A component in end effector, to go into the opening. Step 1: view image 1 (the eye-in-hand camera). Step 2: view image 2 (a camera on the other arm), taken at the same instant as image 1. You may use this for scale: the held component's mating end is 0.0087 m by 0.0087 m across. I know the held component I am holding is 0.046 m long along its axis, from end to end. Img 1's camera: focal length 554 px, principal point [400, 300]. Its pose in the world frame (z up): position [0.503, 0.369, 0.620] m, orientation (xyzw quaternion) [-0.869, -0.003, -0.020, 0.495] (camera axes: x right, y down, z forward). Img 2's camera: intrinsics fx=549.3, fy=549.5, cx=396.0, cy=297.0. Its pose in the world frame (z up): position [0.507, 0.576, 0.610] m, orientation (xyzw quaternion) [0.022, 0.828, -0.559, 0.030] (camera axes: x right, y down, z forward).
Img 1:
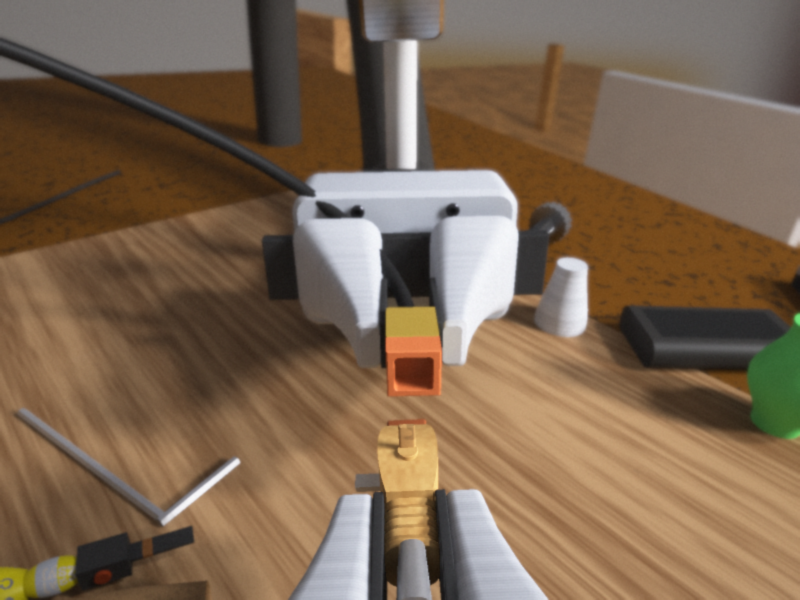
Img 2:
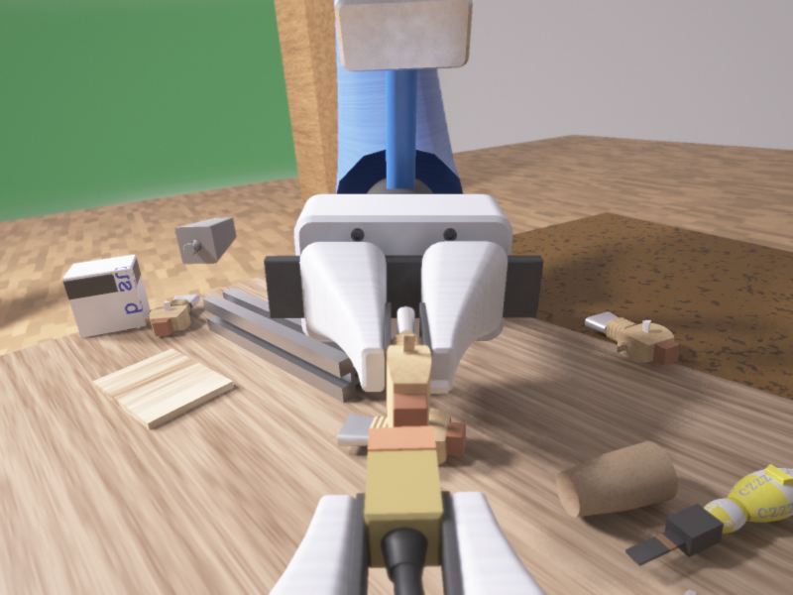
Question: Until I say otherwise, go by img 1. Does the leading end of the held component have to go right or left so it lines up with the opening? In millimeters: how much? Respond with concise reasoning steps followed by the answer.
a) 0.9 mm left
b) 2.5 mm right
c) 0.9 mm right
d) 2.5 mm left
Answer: Tip at [406, 434], opening at [413, 374]
Gap along the axis ≈ 16.1 mm
Pushed straight in, it lands at [405, 391]
Its miss has a component of 9.8 px left
Scale that way ≈ 3.99 px/mm
Offset = 9.8 / 3.99 = 2.5 mm
So: b
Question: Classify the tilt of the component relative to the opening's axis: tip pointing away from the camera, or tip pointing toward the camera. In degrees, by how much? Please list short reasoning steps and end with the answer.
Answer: If it were straight, the component would be seen about 40° from end-on
It's seen about 40° from end-on
Its tail end leans 40 - 40 = 0°
So: 0°
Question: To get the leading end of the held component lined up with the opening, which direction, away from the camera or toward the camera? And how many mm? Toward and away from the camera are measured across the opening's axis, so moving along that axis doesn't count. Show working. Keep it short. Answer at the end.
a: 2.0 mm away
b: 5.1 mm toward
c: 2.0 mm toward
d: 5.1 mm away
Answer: Img 1: tip at [406, 434], opening at [413, 374]
Img 2: tip at [410, 422], opening at [401, 450]
Let g be the gap along the axis, d the offset away from img 1's camera, and s the offset to the right in img 1
s ≈ -2.4 mm
In img 1 it looks 13.3 mm out along the axis: 0.56 g + 0.83 d + 0.01 s = 13.3
In img 2 it looks 6.8 mm out along the axis: 0.66 g - 0.75 d + 0.03 s = 6.8
Solving: g = 16.2 mm, d = 5.1 mm
So: b
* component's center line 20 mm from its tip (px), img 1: [409, 502]
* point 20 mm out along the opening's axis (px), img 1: [417, 426]
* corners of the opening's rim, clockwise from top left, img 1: [394, 358], [433, 357], [433, 390], [394, 390]
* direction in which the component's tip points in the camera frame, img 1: [-0.02, -0.45, 0.89]
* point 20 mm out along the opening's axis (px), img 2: [400, 395]
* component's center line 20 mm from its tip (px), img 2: [408, 376]
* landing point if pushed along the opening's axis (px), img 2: [412, 469]
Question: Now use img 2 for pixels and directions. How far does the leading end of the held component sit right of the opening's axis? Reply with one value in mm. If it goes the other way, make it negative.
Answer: 2.2
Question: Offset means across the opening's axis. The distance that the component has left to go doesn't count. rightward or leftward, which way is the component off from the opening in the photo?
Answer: rightward
